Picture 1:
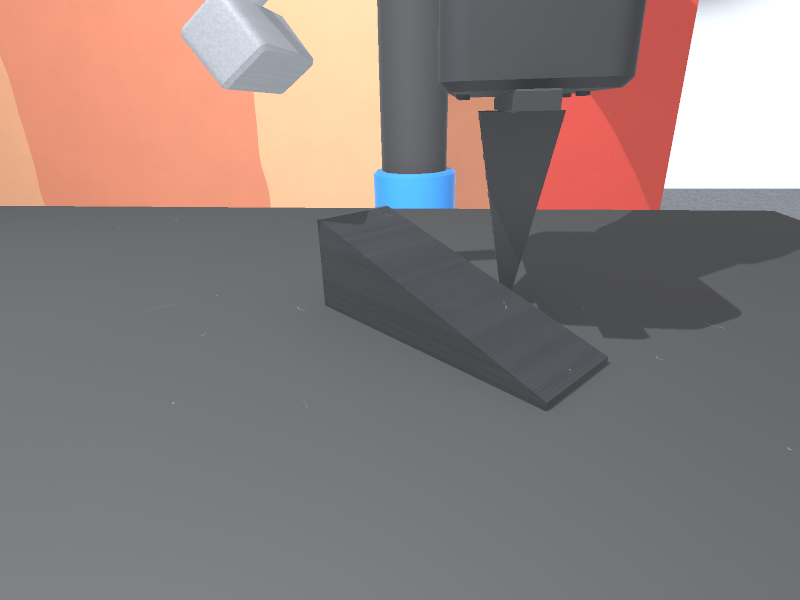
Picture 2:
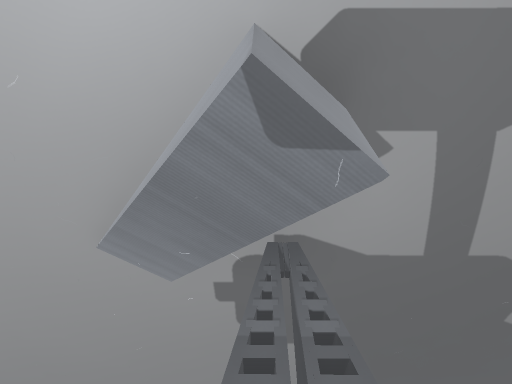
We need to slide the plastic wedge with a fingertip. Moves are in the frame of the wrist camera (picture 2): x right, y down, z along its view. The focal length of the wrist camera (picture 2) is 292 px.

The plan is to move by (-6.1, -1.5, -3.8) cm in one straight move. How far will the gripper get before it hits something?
About 1.5 cm

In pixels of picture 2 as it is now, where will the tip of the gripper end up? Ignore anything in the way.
(88, 219)

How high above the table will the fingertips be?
3.0 cm
